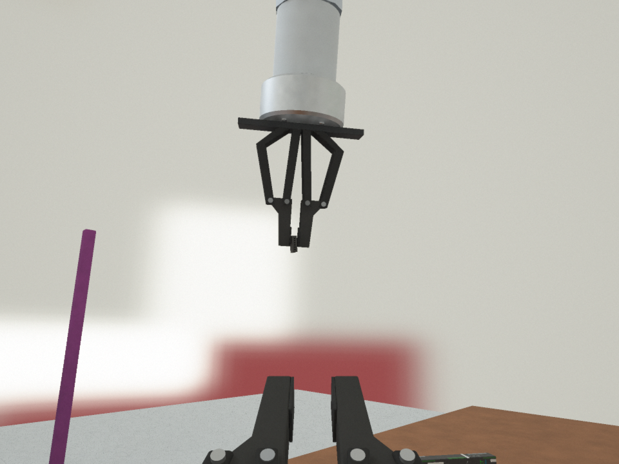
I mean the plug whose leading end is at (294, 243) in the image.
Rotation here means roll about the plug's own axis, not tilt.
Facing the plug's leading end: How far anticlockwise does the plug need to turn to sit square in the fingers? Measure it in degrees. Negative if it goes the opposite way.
-6

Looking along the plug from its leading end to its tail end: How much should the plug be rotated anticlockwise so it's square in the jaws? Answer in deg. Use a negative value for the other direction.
-6
